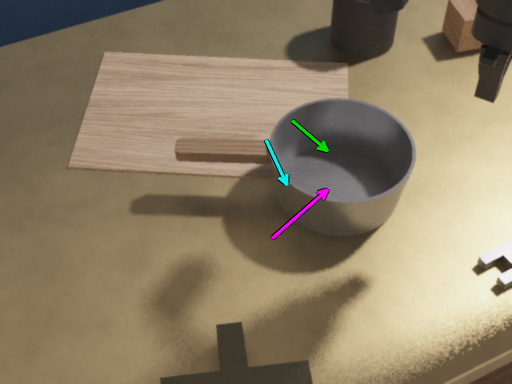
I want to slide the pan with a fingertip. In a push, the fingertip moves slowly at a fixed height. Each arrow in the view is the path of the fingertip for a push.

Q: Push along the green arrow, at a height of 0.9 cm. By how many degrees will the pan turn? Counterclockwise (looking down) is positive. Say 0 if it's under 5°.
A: -7
